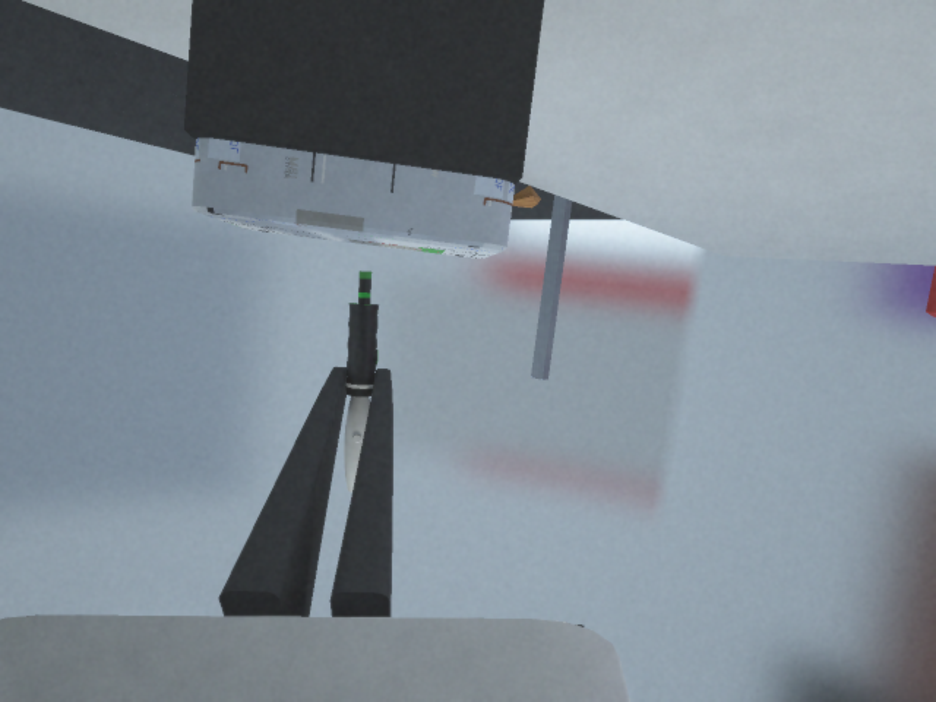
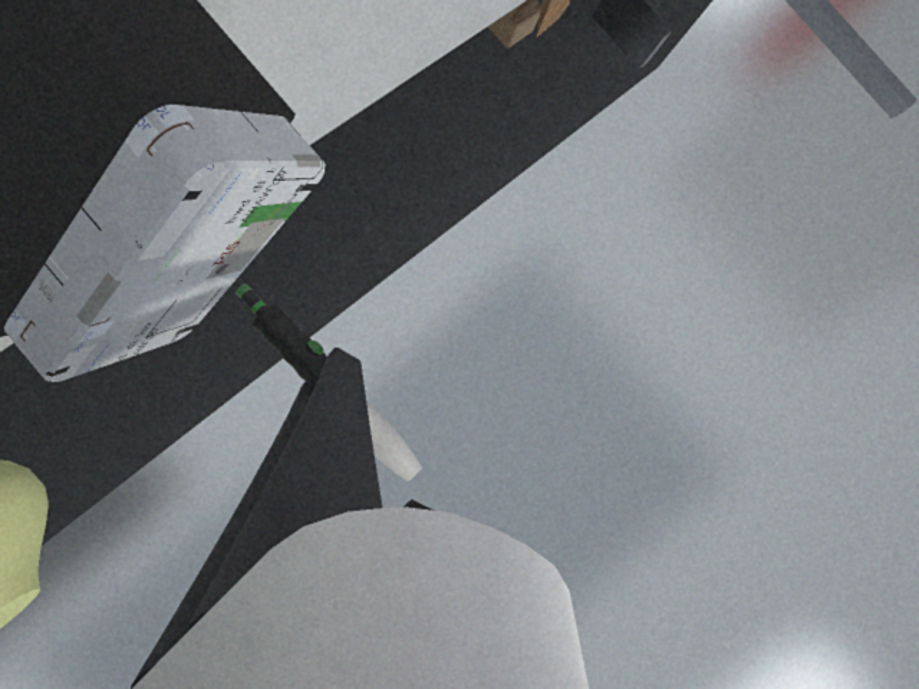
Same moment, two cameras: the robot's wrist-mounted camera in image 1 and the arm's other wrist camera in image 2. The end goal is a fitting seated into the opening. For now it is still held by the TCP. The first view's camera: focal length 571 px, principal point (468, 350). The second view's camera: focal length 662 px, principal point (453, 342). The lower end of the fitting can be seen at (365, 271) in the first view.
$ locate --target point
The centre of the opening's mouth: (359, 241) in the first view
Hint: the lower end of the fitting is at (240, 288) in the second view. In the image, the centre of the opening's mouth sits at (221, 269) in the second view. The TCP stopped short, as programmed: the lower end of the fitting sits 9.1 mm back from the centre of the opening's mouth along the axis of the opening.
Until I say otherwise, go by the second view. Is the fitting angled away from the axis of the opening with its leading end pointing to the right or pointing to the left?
Left
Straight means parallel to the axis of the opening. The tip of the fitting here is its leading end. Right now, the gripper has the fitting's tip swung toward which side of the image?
Left
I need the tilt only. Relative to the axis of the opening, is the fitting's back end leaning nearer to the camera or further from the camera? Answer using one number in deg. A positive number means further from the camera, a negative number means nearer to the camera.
-2
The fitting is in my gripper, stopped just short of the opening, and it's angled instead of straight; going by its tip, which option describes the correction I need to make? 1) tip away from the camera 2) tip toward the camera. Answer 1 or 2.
2
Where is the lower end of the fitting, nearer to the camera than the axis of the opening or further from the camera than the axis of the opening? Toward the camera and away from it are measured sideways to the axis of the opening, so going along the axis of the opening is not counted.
Nearer
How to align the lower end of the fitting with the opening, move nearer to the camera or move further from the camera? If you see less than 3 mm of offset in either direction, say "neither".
Further
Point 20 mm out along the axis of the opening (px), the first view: (352, 304)
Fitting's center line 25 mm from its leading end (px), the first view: (362, 351)
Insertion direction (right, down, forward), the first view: [0.12, -0.99, -0.10]
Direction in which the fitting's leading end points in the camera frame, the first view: [0.06, -0.99, -0.11]
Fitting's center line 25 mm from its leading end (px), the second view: (302, 354)
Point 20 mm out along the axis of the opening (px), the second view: (267, 322)
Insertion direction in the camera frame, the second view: [-0.65, -0.76, 0.03]
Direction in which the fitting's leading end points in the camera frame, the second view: [-0.69, -0.72, 0.05]
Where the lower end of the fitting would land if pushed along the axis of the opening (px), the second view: (219, 263)
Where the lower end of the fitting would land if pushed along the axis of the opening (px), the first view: (368, 241)
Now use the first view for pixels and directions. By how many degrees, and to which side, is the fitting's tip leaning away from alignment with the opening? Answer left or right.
3 degrees, left
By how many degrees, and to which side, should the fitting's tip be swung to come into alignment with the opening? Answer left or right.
3 degrees, right
